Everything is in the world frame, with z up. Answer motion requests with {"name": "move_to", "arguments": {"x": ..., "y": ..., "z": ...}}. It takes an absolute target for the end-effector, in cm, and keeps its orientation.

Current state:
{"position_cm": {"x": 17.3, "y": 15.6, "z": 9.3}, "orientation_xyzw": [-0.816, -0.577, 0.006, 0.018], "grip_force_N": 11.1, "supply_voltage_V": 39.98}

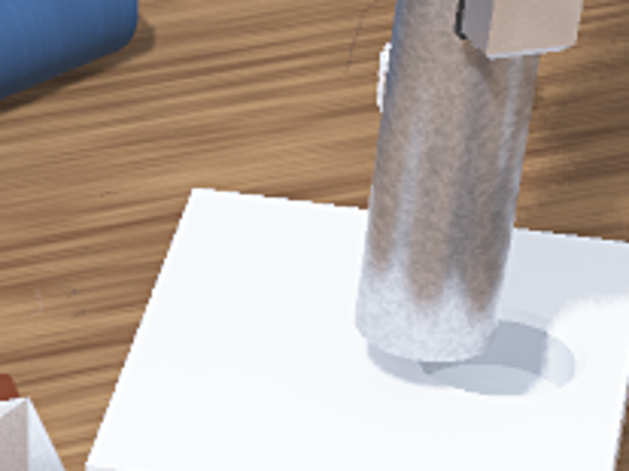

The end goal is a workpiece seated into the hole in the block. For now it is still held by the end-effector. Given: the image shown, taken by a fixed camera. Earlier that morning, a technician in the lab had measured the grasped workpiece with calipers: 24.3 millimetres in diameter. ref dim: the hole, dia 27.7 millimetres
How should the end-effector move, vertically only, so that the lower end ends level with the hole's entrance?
{"name": "move_to", "arguments": {"x": 17.3, "y": 15.6, "z": 8.5}}
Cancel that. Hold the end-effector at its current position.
{"name": "move_to", "arguments": {"x": 17.3, "y": 15.6, "z": 9.3}}
